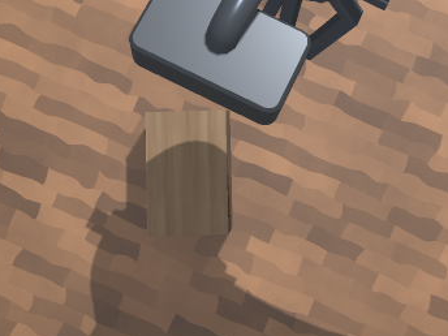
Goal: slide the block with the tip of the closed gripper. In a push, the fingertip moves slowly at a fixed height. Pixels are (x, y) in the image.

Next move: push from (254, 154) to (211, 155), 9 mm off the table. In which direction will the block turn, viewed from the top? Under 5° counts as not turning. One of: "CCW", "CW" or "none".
CCW

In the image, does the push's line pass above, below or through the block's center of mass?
Above it

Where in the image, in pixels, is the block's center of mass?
(190, 171)
